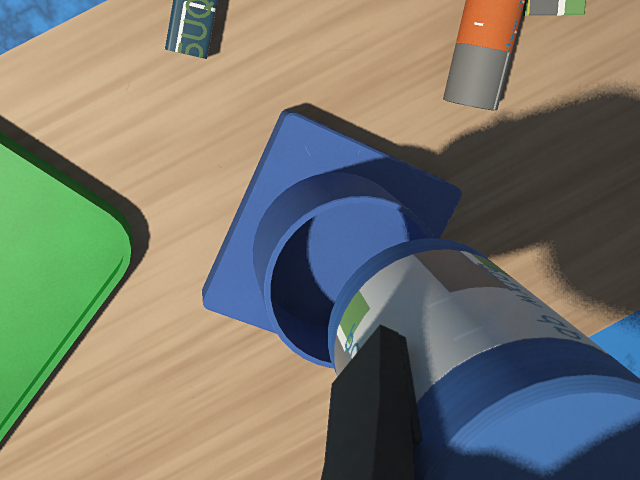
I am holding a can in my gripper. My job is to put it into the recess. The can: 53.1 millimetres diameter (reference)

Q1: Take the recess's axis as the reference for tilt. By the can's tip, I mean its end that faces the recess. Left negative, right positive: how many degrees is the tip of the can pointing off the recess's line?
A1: 2°
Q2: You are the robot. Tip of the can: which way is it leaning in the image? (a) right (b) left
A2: a
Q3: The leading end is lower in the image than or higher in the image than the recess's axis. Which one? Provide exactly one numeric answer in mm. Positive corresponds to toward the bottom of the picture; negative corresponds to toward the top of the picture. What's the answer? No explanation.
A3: -3.7
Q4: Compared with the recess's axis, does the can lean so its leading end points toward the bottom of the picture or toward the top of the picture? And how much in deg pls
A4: Down, 1 deg
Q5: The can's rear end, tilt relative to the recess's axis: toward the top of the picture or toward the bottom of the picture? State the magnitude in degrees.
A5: Up, 1 deg
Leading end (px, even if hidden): (420, 327)
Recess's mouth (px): (356, 286)
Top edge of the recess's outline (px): (357, 202)
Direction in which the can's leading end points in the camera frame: [-0.16, -0.28, 0.95]
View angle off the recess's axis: 26 deg
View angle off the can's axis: 30 deg
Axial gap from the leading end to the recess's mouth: 42.8 mm
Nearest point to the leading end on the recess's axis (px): (393, 342)
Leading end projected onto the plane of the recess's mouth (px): (378, 274)
